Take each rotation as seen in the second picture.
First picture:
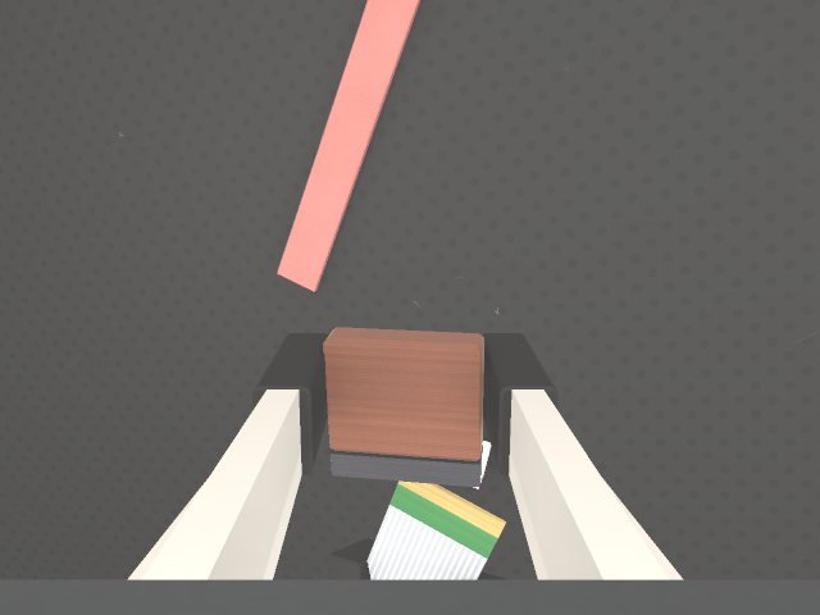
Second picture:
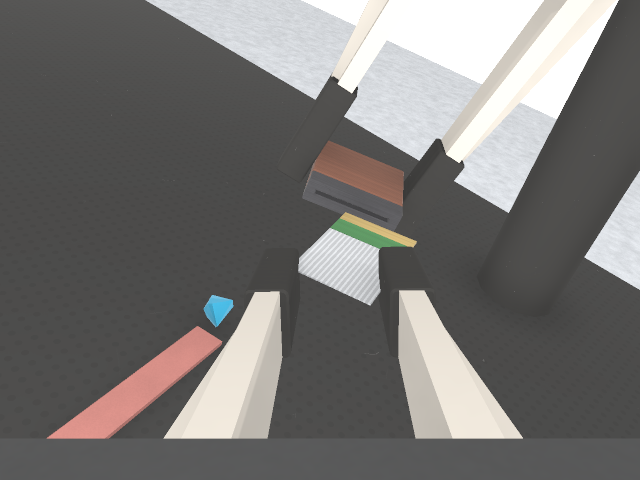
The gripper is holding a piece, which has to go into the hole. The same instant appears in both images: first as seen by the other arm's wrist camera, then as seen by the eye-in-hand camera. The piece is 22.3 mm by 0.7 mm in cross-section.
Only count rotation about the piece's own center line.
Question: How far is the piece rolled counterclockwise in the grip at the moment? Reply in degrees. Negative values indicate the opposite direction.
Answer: -11
